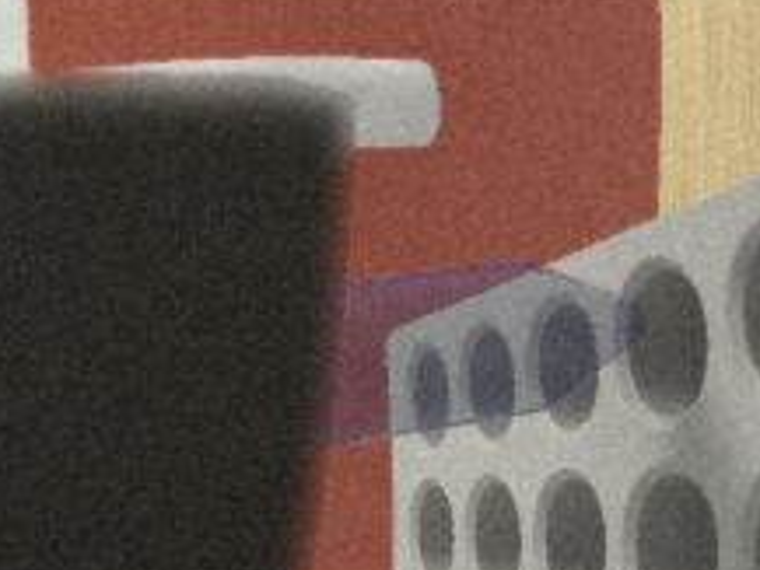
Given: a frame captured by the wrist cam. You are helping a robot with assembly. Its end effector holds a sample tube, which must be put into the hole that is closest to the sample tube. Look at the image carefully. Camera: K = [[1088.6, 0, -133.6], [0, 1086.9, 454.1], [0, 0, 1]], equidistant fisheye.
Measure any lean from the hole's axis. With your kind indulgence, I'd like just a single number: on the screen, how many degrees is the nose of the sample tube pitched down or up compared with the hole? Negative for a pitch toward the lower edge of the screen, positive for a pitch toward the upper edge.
+7.4°
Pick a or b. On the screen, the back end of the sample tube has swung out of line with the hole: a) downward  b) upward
a
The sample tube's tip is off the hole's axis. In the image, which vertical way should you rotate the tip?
Down
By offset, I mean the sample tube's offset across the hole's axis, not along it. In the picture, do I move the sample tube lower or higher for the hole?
Move it lower in the picture.
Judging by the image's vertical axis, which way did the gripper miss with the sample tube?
Up
